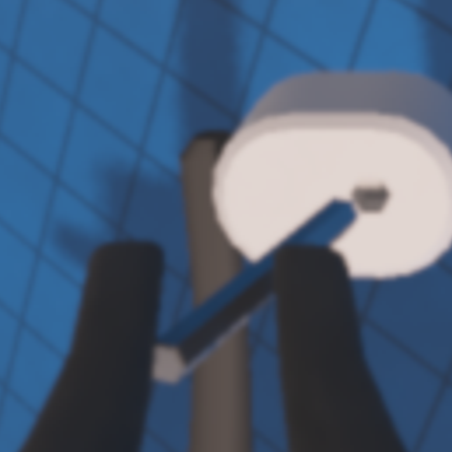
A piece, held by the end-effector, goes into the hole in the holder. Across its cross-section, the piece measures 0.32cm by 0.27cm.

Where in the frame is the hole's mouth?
(370, 195)

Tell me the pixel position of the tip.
(342, 213)

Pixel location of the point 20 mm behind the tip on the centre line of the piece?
(234, 303)

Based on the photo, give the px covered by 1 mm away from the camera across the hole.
10.1

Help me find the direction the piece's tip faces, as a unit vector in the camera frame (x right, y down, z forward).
[0.46, -0.30, 0.84]

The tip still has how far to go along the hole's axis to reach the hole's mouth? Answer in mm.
17.7 mm

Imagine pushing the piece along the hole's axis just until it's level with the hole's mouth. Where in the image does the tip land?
(372, 146)

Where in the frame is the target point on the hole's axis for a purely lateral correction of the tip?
(341, 267)

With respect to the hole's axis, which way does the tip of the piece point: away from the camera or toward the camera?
toward

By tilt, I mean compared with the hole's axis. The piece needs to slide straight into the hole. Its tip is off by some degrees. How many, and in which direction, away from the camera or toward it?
5.2 degrees, toward the camera.

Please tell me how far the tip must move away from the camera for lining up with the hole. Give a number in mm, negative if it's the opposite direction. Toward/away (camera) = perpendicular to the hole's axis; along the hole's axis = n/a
4.5

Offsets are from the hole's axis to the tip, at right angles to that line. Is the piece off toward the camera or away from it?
toward

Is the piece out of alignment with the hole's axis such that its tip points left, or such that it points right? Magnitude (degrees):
13.0° right
